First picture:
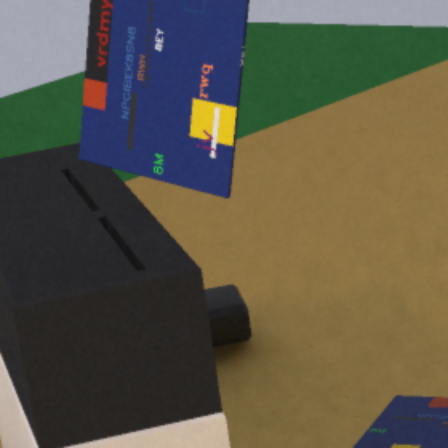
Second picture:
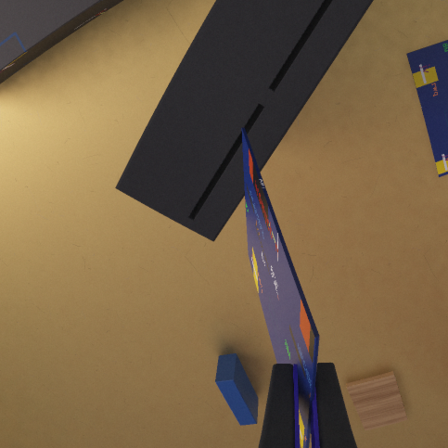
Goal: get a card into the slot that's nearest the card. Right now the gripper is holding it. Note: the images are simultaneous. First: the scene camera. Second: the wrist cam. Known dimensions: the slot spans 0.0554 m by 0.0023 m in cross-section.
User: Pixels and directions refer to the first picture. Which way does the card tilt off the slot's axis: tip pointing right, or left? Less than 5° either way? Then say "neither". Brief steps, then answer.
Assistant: Tip at (151, 178)
30 mm back along its center line: (161, 58)
If it were straight, that would be at (133, 60)
The difference has a component of 28.4 px right
At about 4.04 px/mm, that's 28.4 / 4.04 = 7.0 mm
Its back end leans asin(7.0 / 30) = 13° that way, so its tip points left
Answer: Left
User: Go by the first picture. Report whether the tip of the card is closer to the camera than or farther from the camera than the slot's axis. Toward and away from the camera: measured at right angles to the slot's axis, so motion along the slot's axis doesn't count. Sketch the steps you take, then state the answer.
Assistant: The first picture: tip at (151, 178), slot at (120, 241)
The second picture: tip at (246, 196), slot at (224, 165)
Let g be the gap along the axis, d the offset away from the first picture's camera, and s the offset to the right in the first picture
s ≈ 10.3 mm
In the first picture it looks 14.5 mm out along the axis: 0.96 g + 0.28 d = 14.5
In the second picture it looks 8.4 mm out along the axis: 0.43 g - 0.82 d + 0.38 s = 8.4
Solving: g = 14.5 mm, d = 2.1 mm
Answer: Farther
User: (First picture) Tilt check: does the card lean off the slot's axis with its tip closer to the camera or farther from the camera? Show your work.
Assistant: If it were straight, the card would be seen about 76° from end-on
It's seen about 80° from end-on
Its back end leans 80 - 76 = 4° farther from the camera, so its tip points closer to the camera
Answer: Closer
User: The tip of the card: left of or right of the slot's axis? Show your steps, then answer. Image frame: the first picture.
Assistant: Tip at (151, 178), slot at (120, 241)
Gap along the axis ≈ 14.5 mm
Pushed straight in, it lands at (160, 233)
Its miss has a component of 40.1 px right
Scale that way ≈ 3.91 px/mm
Offset = 40.1 / 3.91 = 10.3 mm
Answer: Right
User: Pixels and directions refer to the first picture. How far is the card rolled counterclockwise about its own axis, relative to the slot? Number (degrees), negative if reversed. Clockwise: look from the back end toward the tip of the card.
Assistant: 32
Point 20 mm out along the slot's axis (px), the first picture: (108, 165)
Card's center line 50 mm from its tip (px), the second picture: (275, 298)
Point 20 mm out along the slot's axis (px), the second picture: (217, 190)
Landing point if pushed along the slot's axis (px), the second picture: (248, 178)
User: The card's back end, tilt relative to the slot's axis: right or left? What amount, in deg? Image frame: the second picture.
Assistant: Right, 14°
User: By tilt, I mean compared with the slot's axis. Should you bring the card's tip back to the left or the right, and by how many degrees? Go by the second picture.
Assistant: The right, 14°
